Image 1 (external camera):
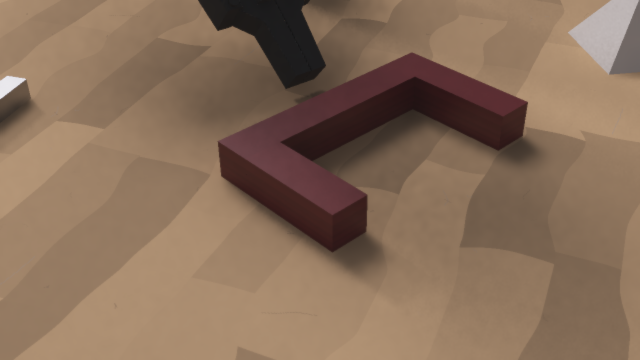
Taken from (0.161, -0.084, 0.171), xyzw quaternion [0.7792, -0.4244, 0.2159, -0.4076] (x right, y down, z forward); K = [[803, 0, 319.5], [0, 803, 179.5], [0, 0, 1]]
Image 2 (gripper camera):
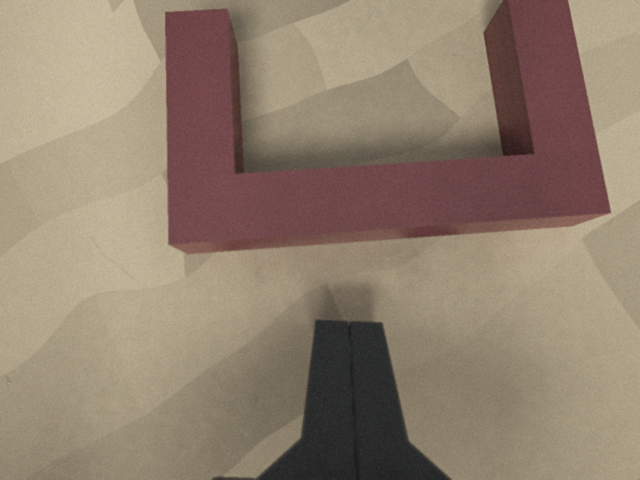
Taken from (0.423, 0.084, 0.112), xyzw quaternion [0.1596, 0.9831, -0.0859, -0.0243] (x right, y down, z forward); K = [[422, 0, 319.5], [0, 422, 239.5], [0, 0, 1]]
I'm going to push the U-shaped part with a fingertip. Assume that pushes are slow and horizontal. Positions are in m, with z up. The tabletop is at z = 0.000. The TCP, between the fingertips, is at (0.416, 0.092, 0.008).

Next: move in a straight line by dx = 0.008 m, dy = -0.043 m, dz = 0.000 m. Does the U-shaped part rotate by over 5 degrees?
Yes.
